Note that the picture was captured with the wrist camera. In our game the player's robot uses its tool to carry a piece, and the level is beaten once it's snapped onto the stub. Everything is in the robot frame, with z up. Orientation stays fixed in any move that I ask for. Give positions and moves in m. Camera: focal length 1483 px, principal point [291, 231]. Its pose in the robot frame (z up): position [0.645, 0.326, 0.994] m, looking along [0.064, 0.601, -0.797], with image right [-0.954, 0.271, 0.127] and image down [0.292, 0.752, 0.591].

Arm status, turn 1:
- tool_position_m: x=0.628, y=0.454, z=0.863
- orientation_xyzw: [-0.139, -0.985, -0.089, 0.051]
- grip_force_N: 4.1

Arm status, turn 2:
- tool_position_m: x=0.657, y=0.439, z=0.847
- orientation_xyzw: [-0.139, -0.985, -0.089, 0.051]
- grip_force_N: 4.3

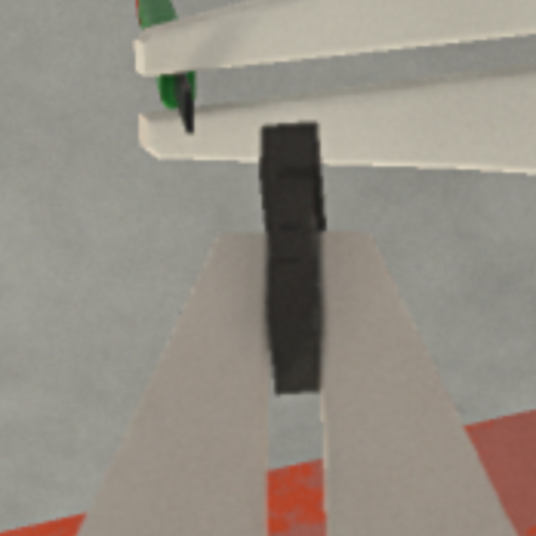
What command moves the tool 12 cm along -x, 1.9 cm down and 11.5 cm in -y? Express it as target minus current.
x=-0.120, y=-0.115, z=-0.019
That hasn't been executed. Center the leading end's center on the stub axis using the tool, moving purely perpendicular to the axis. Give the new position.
x=0.668, y=0.433, z=0.846
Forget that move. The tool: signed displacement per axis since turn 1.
x=0.029, y=-0.015, z=-0.016
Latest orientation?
[-0.139, -0.985, -0.089, 0.051]
